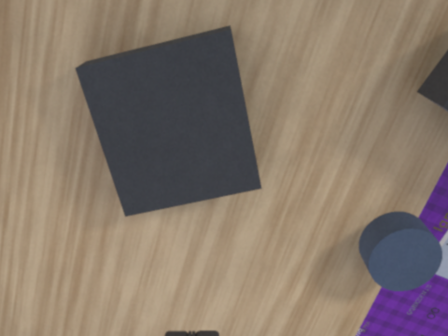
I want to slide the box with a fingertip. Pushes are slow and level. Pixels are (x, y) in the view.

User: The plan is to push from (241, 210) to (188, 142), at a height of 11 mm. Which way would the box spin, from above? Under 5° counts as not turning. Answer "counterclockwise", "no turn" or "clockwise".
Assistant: no turn
